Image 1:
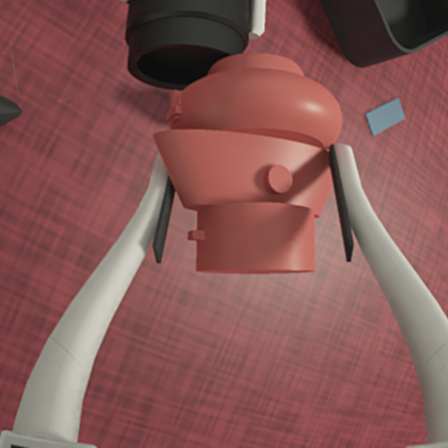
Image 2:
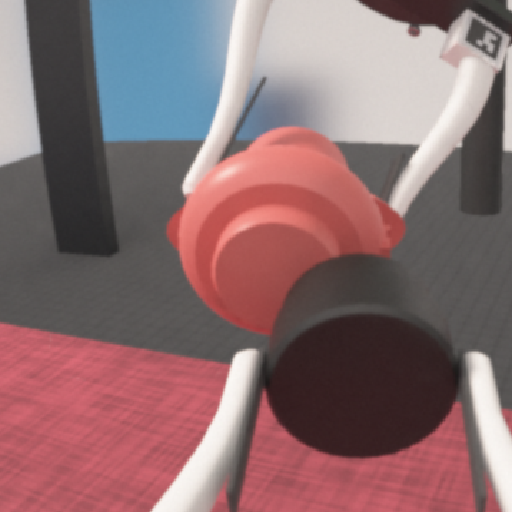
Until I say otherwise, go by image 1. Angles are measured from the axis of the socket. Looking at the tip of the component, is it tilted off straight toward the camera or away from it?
Away

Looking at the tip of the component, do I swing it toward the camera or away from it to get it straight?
Toward

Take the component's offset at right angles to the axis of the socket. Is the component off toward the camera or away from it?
toward

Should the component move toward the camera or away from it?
away

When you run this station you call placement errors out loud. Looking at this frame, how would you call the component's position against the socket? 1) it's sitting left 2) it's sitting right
2

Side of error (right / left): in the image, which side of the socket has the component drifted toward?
Right
